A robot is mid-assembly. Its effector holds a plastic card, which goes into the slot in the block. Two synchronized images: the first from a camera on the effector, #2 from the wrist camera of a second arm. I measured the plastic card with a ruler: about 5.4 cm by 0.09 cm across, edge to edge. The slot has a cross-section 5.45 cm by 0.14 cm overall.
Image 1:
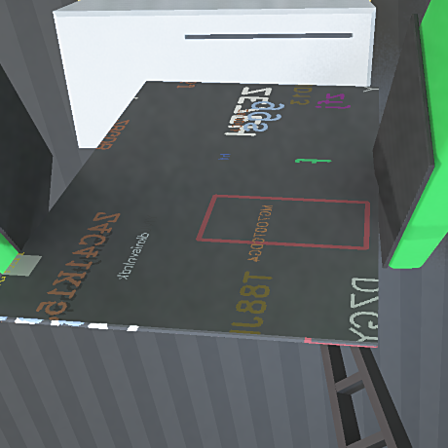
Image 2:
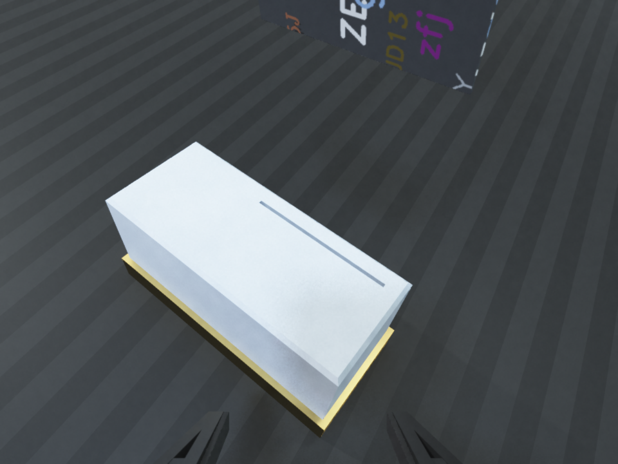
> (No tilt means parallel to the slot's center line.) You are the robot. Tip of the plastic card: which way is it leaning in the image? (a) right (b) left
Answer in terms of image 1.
a

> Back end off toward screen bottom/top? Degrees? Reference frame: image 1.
Toward screen bottom, 8°
